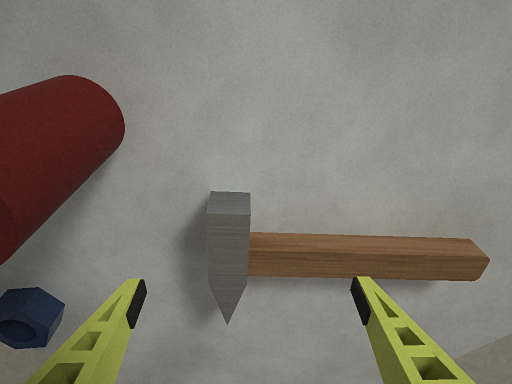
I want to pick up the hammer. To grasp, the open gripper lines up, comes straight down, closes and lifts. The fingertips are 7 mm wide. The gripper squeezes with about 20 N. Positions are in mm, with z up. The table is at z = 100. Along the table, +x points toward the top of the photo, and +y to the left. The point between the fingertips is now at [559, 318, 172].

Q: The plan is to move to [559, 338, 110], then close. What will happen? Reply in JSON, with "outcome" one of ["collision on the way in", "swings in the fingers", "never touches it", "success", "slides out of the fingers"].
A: {"outcome": "slides out of the fingers"}

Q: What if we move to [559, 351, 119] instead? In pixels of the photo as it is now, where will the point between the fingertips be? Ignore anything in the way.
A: [184, 205]

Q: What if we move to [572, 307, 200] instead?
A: [287, 331]

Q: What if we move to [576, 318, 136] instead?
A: [248, 195]

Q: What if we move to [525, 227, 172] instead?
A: [458, 336]

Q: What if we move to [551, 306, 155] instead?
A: [275, 265]

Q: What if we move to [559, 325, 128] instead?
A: [234, 215]
